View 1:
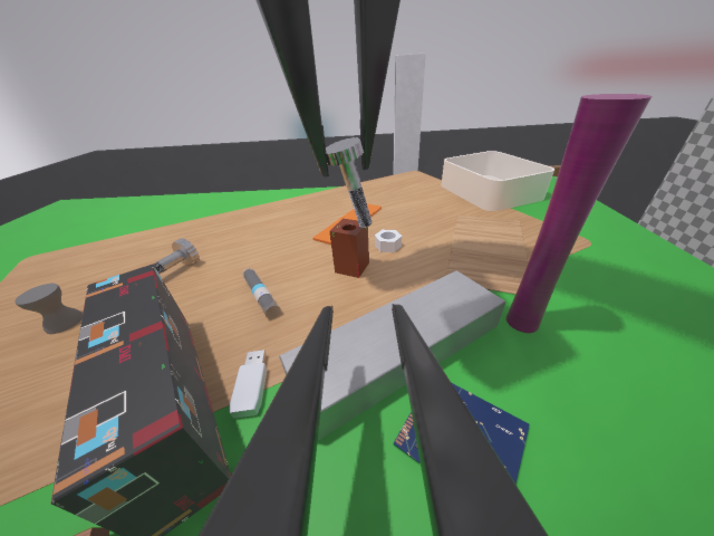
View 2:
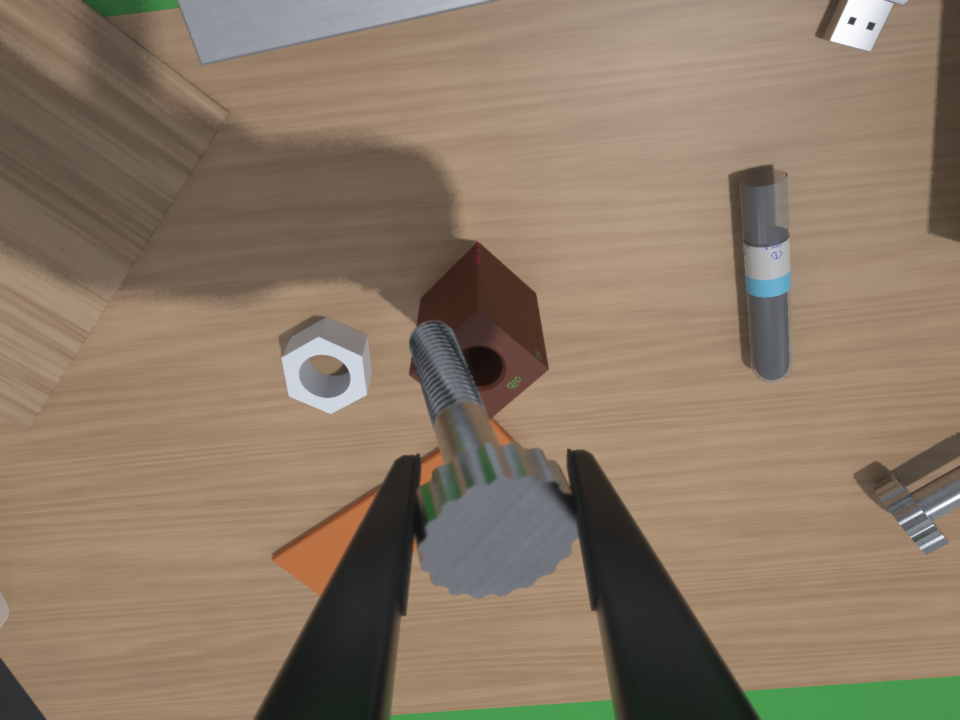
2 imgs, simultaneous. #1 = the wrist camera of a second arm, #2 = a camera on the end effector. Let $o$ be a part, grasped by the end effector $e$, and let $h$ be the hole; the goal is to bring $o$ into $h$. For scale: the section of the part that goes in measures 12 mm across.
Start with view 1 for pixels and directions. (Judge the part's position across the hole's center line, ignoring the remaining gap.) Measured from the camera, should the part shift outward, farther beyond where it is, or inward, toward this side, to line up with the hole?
Outward
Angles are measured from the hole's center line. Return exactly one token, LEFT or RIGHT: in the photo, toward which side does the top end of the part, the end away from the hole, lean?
LEFT
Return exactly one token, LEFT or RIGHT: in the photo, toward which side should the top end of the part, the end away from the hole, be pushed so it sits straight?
RIGHT
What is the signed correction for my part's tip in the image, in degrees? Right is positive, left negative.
-13°
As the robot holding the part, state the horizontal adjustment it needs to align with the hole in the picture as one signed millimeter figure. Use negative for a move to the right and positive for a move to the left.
+15 mm
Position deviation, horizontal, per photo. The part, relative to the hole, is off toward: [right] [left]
Right
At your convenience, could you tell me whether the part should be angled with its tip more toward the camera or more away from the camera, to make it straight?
Toward
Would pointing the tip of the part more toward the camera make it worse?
No
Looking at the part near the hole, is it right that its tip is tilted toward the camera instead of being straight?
No
